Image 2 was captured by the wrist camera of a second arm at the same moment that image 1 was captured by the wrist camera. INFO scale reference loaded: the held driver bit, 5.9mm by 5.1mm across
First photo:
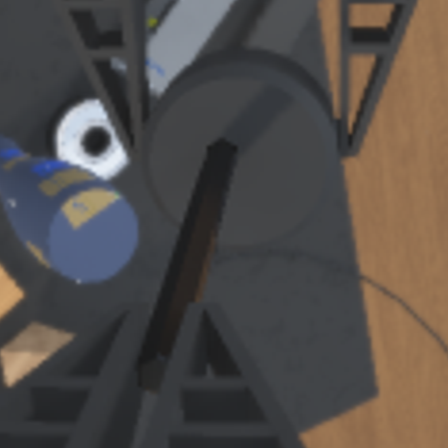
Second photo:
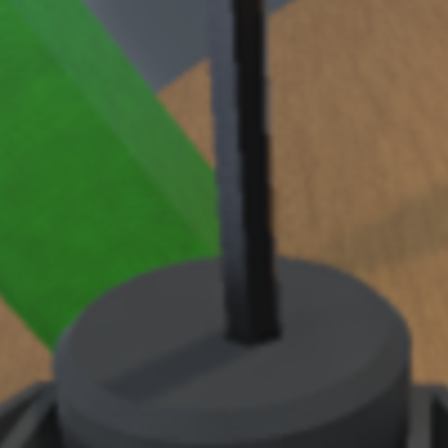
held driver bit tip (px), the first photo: (221, 156)
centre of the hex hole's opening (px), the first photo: (222, 154)
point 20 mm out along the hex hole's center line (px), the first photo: (210, 192)
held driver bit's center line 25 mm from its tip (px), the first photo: (207, 205)
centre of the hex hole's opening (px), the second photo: (254, 331)
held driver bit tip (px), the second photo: (253, 324)
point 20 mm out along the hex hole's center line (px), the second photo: (243, 145)
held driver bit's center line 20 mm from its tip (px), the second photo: (242, 137)
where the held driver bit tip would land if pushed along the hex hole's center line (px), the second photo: (254, 331)
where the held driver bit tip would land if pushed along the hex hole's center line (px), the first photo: (222, 154)
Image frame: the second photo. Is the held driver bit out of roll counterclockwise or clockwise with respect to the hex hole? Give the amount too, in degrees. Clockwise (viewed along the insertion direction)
Unclear from this view: probably between 24 degrees clockwise and 6 degrees counterclockwise. I'd look again from closer, or from another side.
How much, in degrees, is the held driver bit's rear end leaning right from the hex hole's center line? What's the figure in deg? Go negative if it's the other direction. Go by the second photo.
0
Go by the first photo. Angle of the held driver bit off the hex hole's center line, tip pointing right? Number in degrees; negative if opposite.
0
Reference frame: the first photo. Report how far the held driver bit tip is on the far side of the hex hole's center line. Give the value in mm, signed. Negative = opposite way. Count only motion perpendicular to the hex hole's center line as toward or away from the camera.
0
